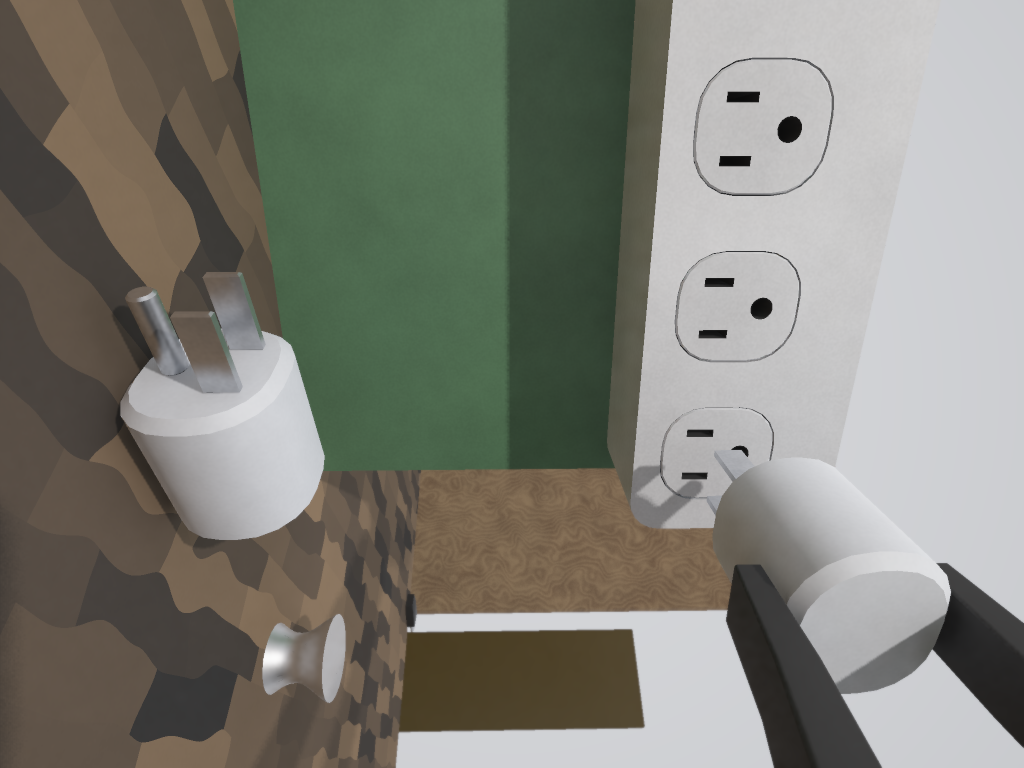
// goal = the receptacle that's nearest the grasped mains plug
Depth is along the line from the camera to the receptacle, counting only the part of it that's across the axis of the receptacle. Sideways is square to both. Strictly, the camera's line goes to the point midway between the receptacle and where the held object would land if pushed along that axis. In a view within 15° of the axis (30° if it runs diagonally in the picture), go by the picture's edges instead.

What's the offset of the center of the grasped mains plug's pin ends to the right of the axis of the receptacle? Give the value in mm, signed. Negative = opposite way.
2.4

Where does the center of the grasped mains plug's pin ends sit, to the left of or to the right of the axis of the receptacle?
Right

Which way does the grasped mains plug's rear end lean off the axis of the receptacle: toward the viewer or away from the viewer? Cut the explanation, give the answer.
Away

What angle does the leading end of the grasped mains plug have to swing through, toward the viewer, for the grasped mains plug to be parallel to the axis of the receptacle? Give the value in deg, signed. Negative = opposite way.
-3

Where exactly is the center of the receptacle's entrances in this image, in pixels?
(716, 454)

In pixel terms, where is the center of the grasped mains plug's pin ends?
(743, 474)

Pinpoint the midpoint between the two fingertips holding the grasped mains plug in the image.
(835, 593)

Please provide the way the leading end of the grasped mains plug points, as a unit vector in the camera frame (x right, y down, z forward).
[-0.05, -0.40, 0.92]

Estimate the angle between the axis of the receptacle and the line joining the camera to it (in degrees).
34°

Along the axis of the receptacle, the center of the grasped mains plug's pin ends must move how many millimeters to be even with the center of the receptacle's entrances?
14.1 mm

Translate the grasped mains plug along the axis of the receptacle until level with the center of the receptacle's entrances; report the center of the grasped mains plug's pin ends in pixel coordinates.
(722, 447)

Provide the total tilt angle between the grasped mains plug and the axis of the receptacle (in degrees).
3°
